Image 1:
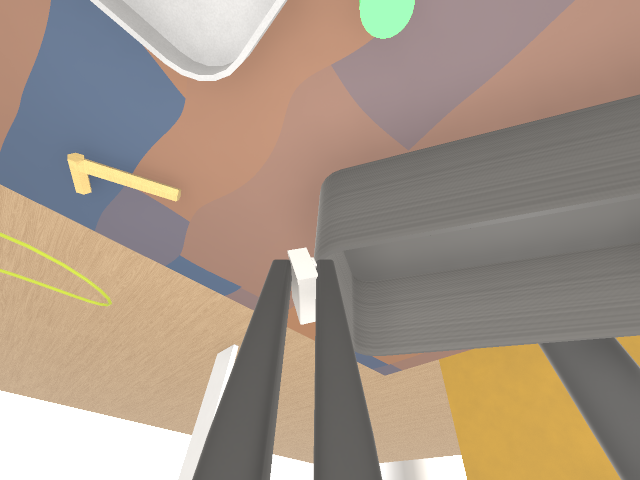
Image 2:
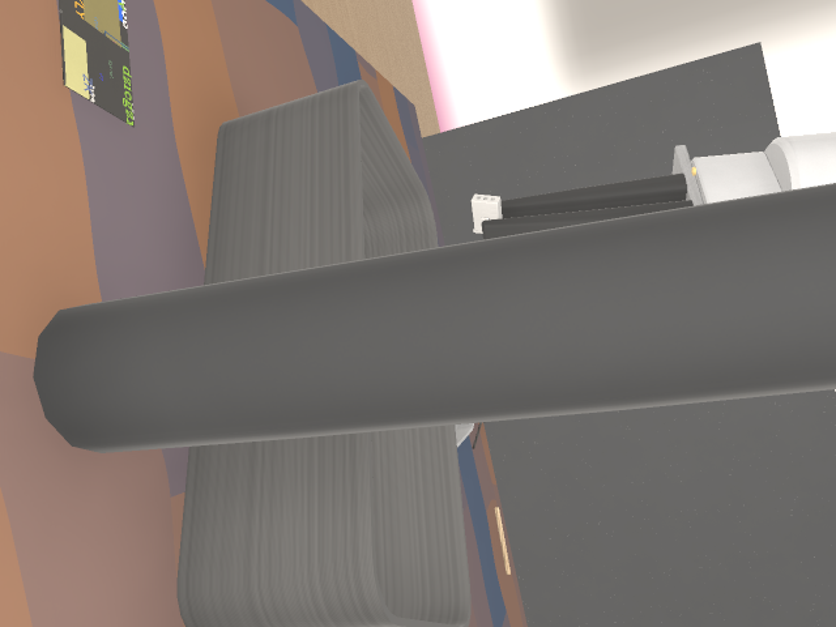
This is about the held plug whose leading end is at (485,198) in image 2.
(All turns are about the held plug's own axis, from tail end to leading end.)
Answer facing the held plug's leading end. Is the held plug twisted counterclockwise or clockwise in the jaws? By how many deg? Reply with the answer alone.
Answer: 16° clockwise

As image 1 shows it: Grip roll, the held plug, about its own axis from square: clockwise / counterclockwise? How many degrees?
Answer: 16° counterclockwise

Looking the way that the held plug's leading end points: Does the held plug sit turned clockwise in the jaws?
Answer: No
